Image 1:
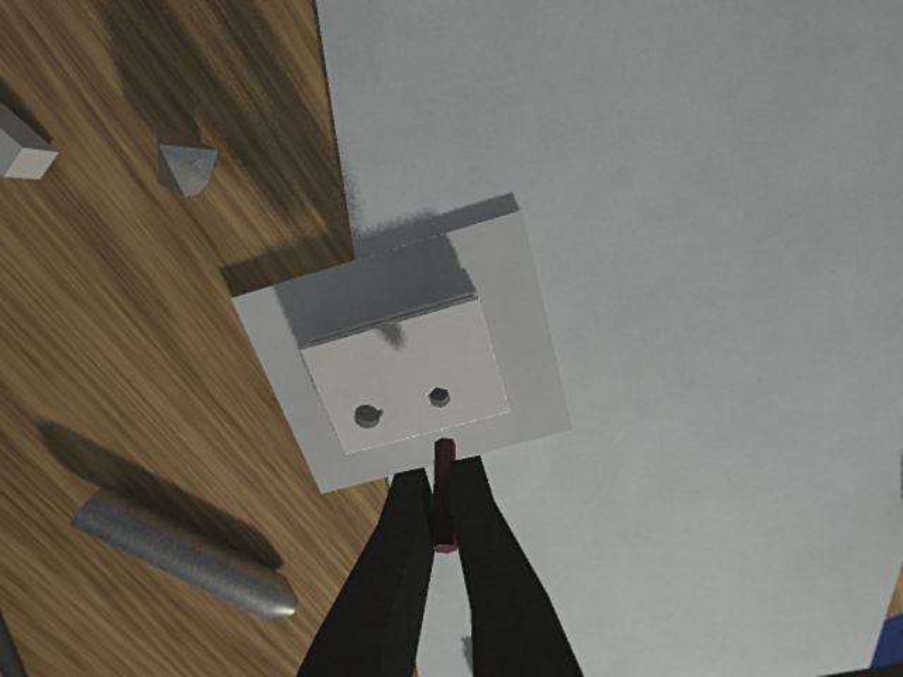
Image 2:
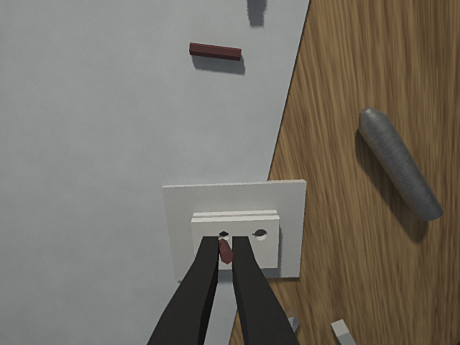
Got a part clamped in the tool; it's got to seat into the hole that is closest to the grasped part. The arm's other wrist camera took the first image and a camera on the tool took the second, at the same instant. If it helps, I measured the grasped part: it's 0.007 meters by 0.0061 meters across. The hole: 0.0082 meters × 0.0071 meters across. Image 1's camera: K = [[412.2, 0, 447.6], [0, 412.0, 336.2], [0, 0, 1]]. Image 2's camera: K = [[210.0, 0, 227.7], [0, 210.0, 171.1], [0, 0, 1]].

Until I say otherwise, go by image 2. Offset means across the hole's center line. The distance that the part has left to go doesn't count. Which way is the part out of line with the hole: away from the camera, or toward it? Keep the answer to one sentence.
It is out of line toward the camera.
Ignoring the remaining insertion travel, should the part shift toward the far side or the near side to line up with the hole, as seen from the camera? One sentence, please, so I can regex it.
It should shift toward the far side.
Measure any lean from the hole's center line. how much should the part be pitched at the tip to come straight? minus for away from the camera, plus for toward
+25°
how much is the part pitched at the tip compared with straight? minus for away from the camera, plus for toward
-25°
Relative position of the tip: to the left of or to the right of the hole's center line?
left
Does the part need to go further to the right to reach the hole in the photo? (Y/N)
Y
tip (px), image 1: (445, 443)
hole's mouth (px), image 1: (438, 397)
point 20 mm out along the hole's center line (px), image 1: (437, 425)
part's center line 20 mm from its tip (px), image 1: (444, 503)
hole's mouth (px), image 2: (223, 236)
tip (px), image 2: (222, 243)
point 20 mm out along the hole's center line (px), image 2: (223, 254)
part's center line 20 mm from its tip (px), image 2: (225, 251)
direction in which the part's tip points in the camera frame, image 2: [-0.11, 0.12, 0.99]
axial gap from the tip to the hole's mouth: 19.1 mm
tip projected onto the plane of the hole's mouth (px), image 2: (222, 227)
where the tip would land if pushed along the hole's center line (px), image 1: (445, 414)
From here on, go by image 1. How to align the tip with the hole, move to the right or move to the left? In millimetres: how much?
2.6 mm left
